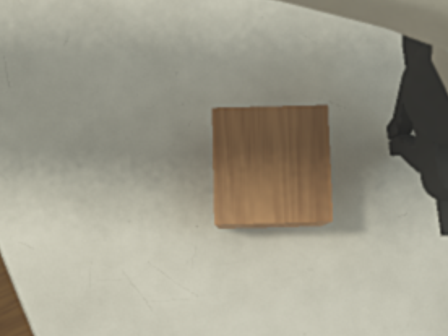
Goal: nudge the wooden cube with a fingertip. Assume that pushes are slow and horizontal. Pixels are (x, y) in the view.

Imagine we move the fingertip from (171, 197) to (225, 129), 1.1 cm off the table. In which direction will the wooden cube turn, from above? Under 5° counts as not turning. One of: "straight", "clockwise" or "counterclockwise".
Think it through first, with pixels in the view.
In the view, it goes mostly up.
The center of mass is at (270, 170). Projected to the push's height, it's at (269, 174).
The push's line passes left of the center of mass.
Pushing up, left of the center of mass, turns it clockwise.
Answer: clockwise
